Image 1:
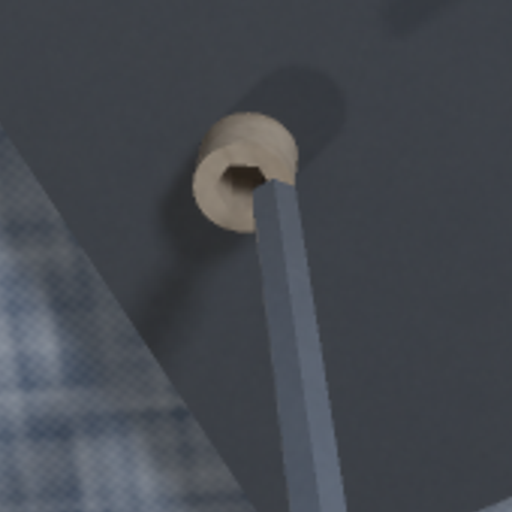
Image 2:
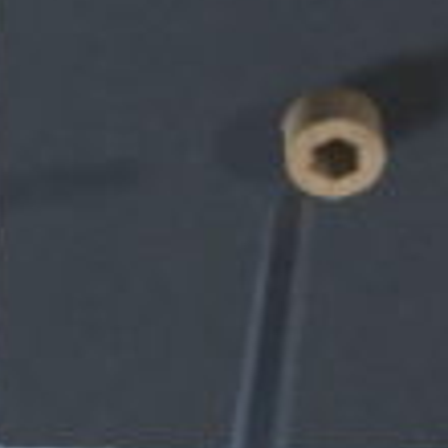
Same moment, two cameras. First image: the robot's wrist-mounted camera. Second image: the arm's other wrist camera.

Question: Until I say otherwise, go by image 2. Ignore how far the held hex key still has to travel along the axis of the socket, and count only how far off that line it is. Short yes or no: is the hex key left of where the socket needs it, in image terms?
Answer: Yes
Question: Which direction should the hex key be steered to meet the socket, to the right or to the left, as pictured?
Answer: It should be steered to the right.
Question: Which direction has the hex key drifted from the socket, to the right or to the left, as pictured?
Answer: It has drifted to the left.
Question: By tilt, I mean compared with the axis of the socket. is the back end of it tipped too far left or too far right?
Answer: left
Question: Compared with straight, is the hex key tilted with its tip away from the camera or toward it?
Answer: It's tilted with its tip away from the camera.
